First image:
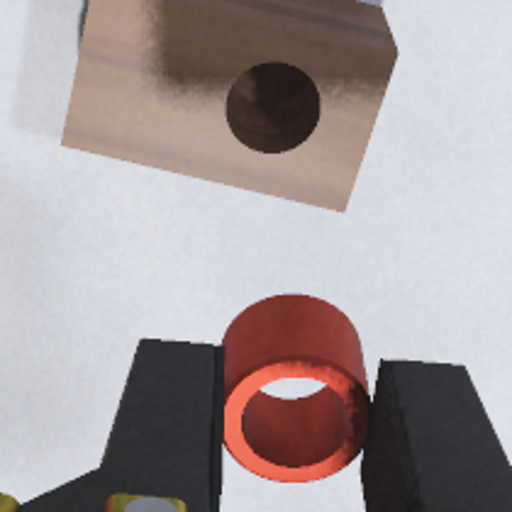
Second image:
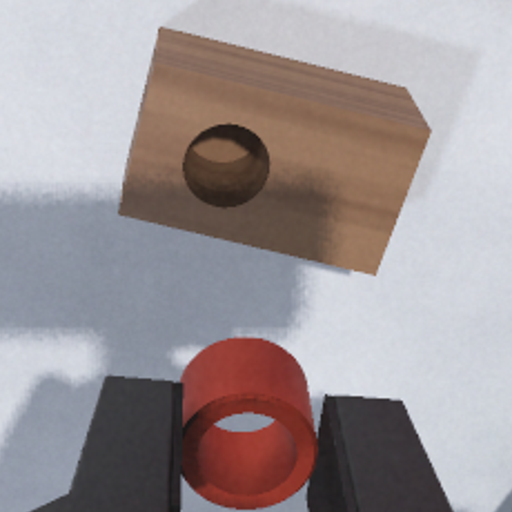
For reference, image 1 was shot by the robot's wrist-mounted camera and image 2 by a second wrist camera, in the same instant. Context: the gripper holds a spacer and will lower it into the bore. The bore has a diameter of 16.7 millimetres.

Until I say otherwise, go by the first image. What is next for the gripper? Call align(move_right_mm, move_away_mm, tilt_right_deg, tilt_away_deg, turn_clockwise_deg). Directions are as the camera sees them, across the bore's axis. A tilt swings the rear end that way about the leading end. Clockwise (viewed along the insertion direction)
align(0.1, 0.1, 0, 0, 0)
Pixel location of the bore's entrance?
(273, 108)
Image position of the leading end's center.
(290, 356)
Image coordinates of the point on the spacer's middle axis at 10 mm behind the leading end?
(293, 403)
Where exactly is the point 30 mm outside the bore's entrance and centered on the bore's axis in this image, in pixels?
(277, 173)
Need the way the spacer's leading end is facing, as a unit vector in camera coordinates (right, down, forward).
[0.06, -0.51, 0.86]
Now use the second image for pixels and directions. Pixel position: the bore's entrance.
(226, 166)
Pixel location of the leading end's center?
(242, 394)
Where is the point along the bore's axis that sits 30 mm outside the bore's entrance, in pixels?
(230, 226)
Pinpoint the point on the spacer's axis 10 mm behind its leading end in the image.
(245, 436)
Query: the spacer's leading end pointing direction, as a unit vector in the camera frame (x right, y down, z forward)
[0.06, -0.51, 0.86]
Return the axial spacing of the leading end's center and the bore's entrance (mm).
85.9
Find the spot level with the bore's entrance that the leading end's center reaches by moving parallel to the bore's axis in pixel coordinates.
(226, 167)
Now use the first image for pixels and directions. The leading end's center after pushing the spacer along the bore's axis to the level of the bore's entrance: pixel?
(272, 108)
